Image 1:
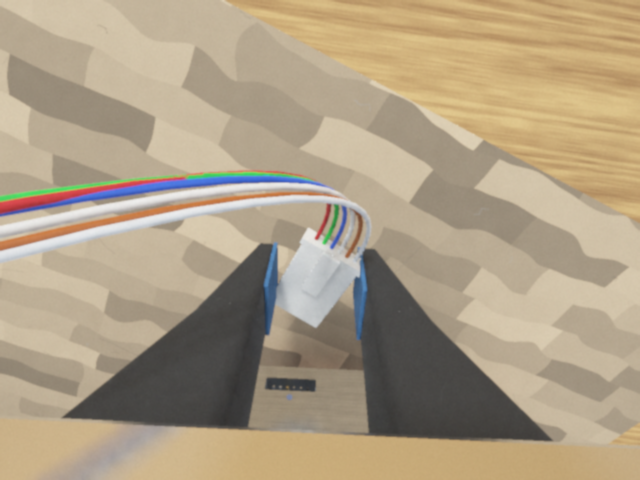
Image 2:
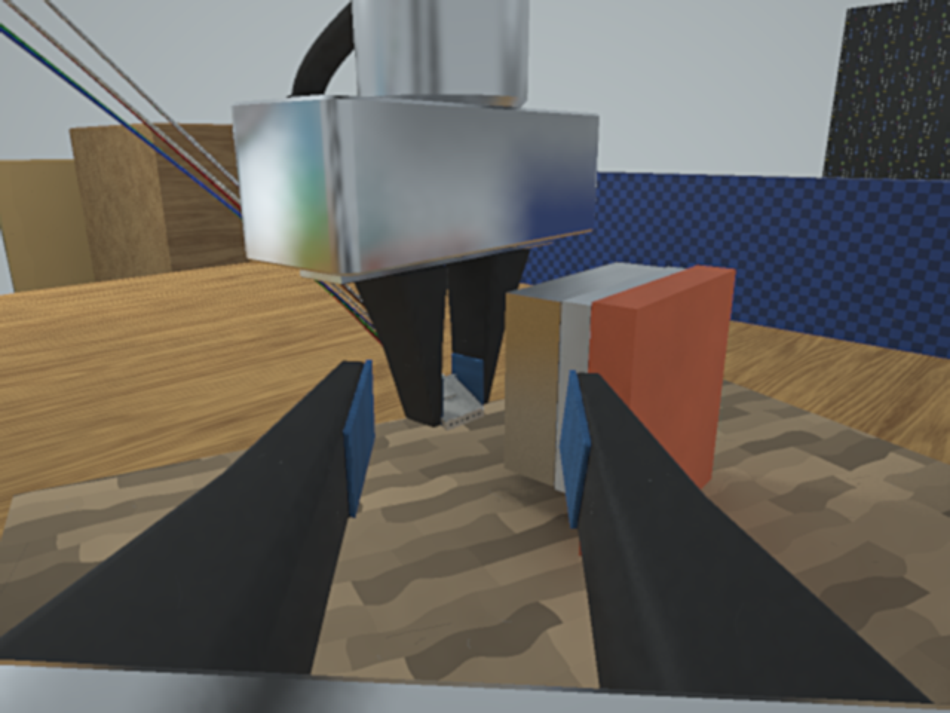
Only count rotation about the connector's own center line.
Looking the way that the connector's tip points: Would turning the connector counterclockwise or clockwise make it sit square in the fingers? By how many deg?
Counterclockwise, 16°
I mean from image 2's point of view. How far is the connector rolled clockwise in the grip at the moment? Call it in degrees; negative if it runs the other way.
-16
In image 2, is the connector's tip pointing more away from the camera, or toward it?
Toward
